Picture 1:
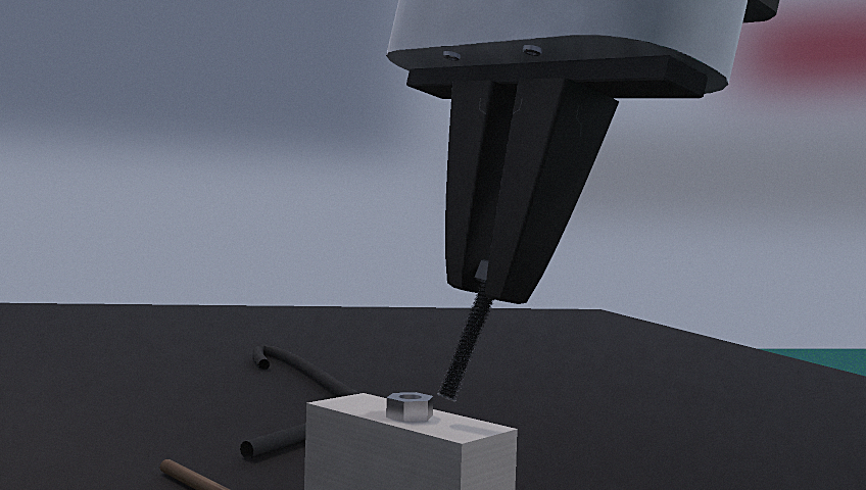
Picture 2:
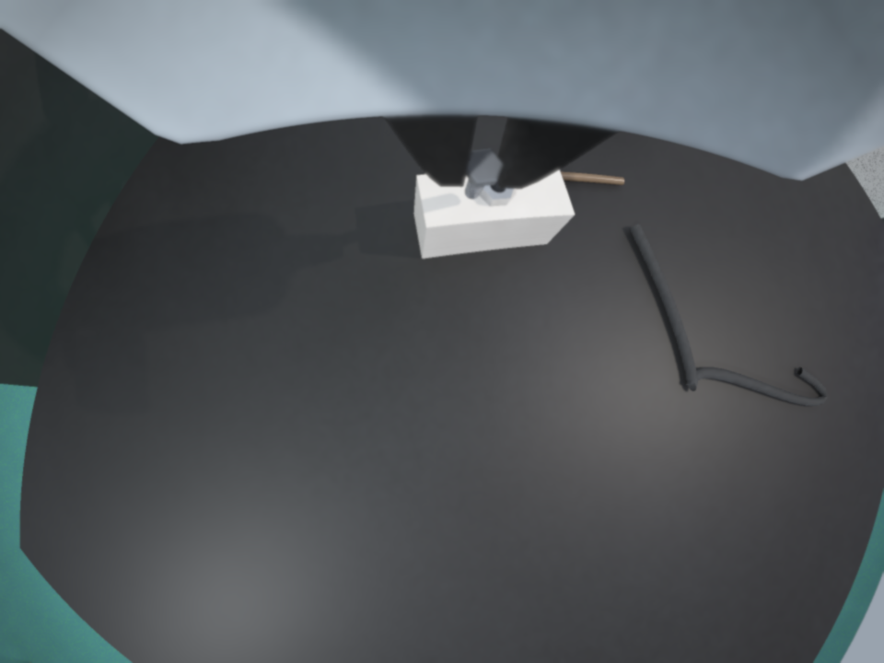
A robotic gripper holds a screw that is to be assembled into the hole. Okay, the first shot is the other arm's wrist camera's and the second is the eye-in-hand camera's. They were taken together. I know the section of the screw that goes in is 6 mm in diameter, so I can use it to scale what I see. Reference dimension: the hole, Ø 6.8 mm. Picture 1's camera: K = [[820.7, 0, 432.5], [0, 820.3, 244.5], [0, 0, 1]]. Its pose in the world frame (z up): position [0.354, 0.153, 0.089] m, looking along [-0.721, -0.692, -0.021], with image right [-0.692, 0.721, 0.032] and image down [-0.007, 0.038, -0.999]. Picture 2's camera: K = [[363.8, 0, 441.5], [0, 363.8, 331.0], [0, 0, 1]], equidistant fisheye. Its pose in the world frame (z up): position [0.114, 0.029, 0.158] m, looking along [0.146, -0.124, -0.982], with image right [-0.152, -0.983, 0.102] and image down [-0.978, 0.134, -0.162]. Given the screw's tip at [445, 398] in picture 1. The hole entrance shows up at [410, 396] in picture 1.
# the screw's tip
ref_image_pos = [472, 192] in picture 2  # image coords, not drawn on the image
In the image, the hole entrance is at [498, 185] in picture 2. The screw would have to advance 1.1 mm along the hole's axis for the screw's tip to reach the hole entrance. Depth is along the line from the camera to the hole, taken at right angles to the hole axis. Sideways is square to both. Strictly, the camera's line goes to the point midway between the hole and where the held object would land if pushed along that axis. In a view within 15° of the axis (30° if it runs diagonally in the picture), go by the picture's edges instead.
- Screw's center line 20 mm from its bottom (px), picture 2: [477, 181]
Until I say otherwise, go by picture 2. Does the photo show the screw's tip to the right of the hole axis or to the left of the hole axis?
Left
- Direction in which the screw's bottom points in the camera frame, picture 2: [0.00, -0.20, 0.98]
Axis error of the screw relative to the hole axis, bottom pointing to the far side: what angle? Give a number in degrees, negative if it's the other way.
21
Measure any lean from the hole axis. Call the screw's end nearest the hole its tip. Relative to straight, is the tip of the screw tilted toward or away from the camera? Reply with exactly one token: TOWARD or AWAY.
AWAY
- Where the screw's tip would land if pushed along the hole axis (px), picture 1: [445, 402]
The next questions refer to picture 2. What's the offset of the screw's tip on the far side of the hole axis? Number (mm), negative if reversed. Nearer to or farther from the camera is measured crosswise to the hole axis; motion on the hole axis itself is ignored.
-8.3
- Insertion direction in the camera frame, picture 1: [-0.03, 1.00, 0.02]
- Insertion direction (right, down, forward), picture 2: [-0.10, 0.16, 0.98]
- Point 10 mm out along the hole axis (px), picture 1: [411, 362]
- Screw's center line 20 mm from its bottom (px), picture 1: [471, 332]
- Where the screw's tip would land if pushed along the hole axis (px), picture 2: [471, 193]
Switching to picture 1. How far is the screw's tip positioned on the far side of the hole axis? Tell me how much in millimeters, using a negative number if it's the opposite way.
-5.7
